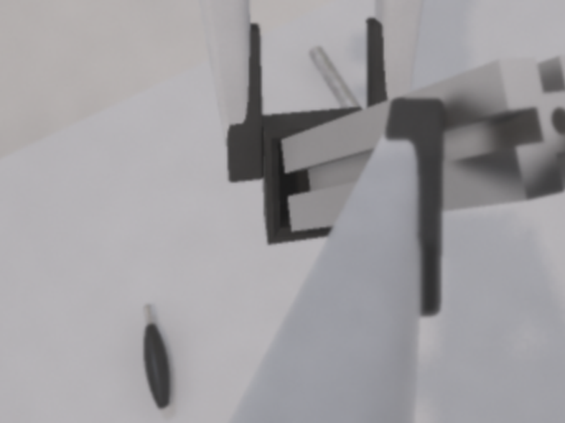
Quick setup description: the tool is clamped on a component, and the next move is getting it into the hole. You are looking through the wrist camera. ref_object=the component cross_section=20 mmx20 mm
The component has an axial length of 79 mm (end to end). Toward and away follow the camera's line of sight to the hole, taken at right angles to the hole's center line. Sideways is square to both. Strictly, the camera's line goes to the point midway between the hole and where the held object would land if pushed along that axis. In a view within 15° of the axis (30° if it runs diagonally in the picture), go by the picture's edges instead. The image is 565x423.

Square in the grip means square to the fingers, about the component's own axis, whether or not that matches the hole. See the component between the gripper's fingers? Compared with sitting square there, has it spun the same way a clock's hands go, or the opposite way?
It has spun the opposite way to a clock's hands, by 13°.
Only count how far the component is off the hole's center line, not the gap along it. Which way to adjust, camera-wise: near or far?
Far.
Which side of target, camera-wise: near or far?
Near.
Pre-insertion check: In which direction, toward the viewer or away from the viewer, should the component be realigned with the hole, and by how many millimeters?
Away from the viewer, 3 mm
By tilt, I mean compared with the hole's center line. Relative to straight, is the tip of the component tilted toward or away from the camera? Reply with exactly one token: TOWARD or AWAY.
AWAY
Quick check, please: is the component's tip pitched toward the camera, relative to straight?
No
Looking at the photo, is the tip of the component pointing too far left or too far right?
It's pointing too far left.
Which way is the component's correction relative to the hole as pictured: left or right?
Left
